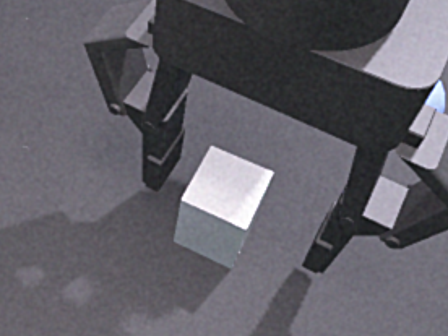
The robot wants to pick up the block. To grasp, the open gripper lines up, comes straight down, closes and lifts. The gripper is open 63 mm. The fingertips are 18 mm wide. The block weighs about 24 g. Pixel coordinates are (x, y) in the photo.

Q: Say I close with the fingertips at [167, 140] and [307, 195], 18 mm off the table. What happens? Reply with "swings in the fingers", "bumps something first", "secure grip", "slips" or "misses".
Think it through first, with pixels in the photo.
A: Way in: clear.
The fingers overlap it by 16 mm from their tips.
Width at the pads: 26 mm
Once gripped, the pads press on it head-on.
Weight: about 24 g
Center of mass: [221, 208], 14 mm horizontally from the middle of where it's gripped
The pads can hold that.
Answer: secure grip
